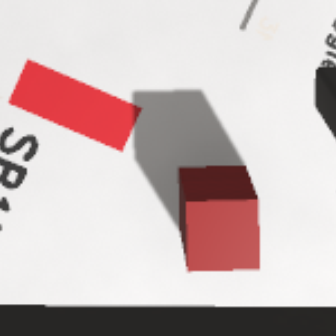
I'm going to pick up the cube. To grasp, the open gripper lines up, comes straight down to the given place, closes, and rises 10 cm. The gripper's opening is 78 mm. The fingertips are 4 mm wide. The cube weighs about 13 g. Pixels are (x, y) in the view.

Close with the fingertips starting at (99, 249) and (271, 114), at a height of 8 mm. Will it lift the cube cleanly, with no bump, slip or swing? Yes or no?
No
